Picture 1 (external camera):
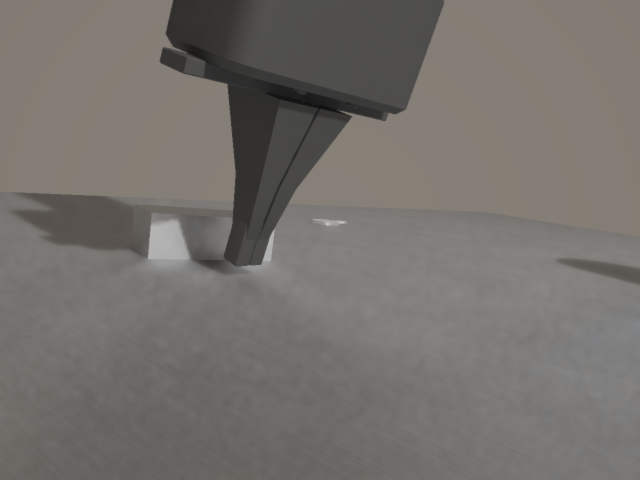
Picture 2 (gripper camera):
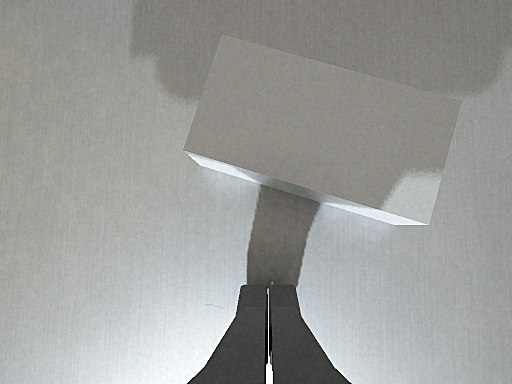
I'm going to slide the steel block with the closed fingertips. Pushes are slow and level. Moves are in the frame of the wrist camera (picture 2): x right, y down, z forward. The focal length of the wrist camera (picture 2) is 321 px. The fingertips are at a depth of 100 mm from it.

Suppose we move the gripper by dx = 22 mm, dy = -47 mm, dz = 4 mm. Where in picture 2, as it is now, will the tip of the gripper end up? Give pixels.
(337, 149)

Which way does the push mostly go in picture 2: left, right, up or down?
up

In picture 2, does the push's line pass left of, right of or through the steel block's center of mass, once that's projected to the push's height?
Right of it

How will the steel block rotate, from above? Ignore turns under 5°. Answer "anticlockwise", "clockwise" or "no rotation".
anticlockwise
